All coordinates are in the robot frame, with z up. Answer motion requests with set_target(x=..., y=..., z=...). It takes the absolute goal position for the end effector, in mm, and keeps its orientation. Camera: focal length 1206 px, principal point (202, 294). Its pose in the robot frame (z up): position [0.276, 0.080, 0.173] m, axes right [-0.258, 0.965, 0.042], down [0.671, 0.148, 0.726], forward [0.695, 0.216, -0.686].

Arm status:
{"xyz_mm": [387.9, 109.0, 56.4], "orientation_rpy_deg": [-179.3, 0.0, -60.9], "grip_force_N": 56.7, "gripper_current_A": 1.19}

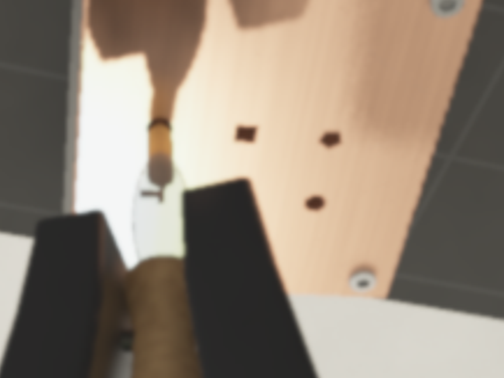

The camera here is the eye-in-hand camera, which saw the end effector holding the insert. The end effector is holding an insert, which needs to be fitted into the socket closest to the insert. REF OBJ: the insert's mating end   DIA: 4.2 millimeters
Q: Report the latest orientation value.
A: [-179.3, 0.0, -60.9]
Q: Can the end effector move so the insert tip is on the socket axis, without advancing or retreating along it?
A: set_target(x=387.9, y=109.0, z=56.4)
